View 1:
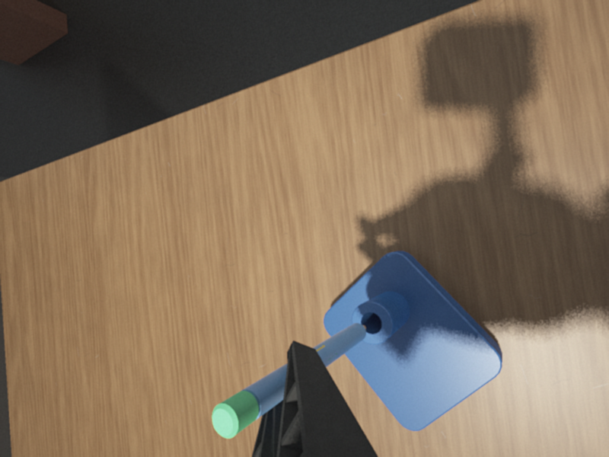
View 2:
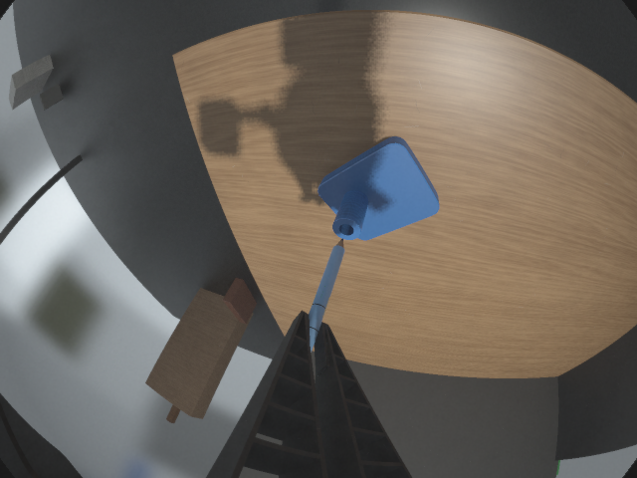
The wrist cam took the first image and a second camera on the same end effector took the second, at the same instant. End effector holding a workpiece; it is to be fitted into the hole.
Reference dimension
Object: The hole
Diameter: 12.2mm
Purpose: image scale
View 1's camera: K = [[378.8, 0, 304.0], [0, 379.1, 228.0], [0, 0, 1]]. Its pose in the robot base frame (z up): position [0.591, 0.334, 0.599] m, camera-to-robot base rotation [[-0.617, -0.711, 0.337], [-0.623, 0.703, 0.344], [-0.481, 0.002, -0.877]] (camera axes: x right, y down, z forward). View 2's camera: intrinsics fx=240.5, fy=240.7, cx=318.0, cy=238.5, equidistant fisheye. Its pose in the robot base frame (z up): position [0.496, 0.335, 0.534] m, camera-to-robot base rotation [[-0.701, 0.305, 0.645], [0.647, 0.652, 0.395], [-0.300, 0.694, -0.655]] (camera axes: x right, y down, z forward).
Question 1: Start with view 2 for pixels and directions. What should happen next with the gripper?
It's lined up and straight, so guide it straight in.
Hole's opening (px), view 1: [371, 323]
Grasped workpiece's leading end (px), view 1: [365, 326]
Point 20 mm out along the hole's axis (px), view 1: [358, 331]
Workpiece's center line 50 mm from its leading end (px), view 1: [324, 354]
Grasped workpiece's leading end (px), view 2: [342, 238]
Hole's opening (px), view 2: [346, 229]
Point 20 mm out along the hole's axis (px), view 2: [340, 247]
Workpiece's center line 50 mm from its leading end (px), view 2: [323, 292]
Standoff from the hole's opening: 11 mm
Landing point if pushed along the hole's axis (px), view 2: [345, 229]
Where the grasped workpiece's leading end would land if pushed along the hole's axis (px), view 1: [372, 322]

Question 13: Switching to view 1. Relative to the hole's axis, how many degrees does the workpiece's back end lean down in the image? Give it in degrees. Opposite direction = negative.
0
